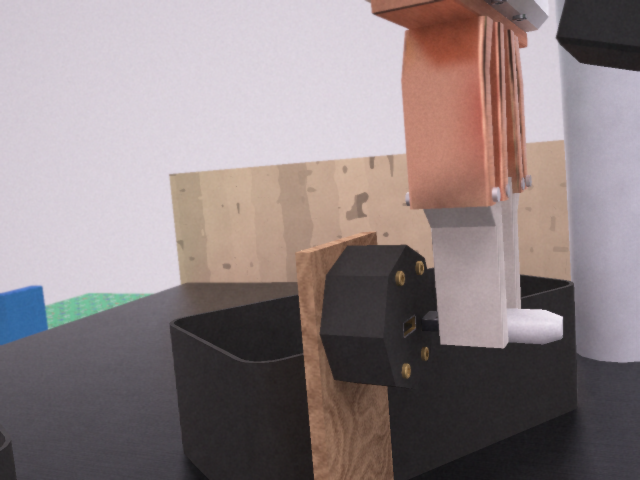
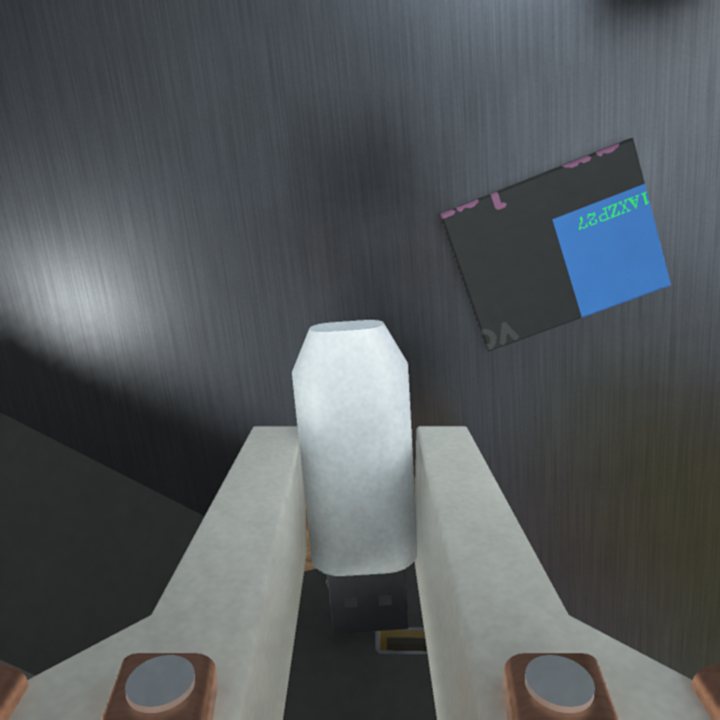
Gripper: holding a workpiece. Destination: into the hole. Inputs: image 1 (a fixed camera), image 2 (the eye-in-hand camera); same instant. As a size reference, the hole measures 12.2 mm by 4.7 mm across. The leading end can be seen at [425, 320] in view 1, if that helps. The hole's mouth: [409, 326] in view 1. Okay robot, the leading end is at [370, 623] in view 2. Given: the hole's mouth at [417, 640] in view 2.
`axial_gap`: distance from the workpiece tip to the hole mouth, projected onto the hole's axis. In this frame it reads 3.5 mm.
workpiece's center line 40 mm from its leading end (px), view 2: [351, 383]
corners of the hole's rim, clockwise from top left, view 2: [379, 629], [453, 630], [457, 652], [379, 650]
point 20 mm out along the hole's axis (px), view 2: [420, 531]
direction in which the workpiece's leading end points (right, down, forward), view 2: [0.07, 0.96, 0.26]
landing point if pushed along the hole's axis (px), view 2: [370, 641]
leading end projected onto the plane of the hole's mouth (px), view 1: [416, 320]
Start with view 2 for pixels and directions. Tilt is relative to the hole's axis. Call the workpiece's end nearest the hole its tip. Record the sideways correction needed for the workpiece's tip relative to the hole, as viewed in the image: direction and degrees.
Left, 4°
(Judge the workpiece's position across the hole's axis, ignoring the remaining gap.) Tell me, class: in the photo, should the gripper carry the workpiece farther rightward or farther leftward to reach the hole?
It should carry it farther rightward.
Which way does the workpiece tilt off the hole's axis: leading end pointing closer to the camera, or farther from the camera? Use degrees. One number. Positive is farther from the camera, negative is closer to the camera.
-1
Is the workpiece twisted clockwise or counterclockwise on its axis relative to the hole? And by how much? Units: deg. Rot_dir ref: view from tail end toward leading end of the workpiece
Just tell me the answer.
counterclockwise, 1 degree
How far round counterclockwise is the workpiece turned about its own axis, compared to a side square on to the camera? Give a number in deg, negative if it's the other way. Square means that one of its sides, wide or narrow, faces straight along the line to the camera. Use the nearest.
-2
